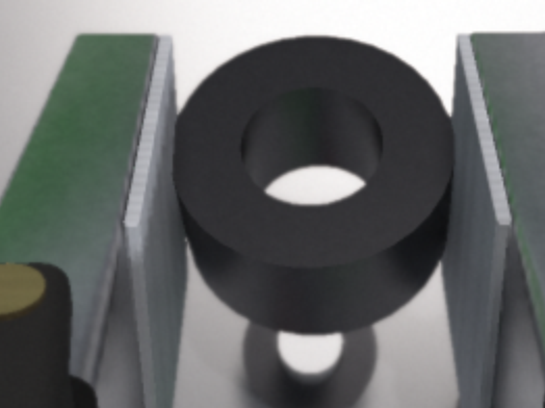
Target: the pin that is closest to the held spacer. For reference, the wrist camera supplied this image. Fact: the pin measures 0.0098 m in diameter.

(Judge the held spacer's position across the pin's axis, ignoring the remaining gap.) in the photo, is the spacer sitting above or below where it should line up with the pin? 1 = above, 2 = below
1
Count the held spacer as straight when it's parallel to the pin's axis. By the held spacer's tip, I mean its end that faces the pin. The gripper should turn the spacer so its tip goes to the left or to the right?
So the tip goes to the left.
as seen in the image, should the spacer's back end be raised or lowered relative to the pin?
it should be lowered.
